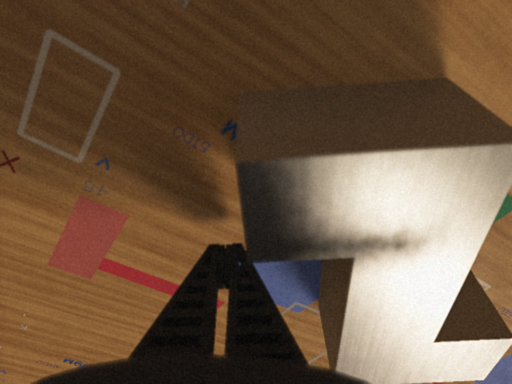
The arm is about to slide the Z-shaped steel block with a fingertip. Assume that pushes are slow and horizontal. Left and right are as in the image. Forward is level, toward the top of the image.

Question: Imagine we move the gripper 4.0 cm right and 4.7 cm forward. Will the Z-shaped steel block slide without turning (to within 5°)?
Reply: No
